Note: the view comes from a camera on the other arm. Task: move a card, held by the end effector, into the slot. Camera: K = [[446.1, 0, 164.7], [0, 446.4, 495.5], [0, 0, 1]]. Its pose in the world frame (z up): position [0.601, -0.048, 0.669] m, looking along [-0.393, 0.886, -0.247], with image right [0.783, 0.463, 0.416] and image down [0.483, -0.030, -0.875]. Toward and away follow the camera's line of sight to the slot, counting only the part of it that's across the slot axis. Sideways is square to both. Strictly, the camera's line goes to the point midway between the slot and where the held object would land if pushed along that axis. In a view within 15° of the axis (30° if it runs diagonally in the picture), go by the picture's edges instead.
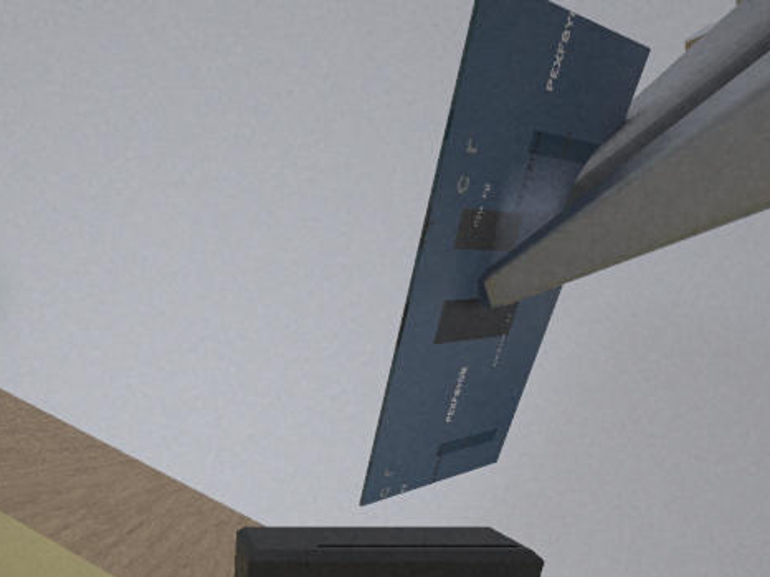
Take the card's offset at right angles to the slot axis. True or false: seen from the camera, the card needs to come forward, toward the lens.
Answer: False
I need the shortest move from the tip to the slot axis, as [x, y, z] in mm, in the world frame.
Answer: [-1.2, 3.0, 0.4]
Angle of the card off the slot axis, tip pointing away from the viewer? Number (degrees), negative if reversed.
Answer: +8
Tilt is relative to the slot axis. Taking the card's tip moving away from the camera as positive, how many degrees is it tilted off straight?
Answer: 8°
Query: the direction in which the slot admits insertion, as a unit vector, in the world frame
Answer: [0.34, 0.24, -0.91]
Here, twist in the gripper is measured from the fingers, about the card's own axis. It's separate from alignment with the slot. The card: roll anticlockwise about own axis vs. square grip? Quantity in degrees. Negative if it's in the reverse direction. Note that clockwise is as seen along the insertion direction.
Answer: +28
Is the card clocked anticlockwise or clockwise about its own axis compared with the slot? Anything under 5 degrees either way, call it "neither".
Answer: anticlockwise
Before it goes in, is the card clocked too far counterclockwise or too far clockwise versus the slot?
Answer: counterclockwise
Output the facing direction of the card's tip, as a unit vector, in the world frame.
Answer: [0.25, 0.38, -0.89]
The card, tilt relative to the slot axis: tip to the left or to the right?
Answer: left
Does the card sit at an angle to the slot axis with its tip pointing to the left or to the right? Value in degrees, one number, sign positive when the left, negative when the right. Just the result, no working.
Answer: +5
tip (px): (434, 482)
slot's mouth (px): (416, 545)
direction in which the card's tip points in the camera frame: [0.00, 0.89, 0.46]
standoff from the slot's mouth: 19.1 mm
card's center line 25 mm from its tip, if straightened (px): (453, 381)
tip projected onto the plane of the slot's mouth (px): (421, 550)
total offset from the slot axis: 3.3 mm
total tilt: 10 degrees
